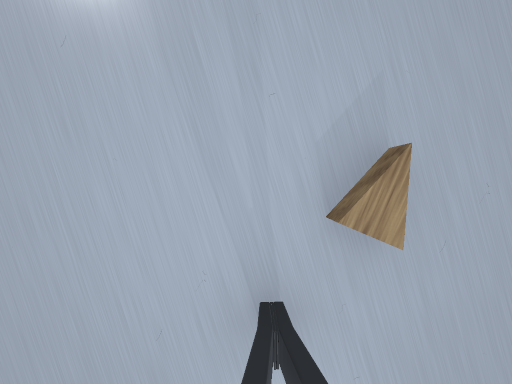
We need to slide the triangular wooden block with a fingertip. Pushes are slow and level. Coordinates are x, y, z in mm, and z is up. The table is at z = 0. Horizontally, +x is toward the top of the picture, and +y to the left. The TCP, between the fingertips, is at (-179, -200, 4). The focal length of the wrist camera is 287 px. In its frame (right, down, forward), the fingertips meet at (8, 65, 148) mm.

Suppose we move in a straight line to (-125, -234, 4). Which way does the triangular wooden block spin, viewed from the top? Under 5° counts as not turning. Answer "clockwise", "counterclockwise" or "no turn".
clockwise
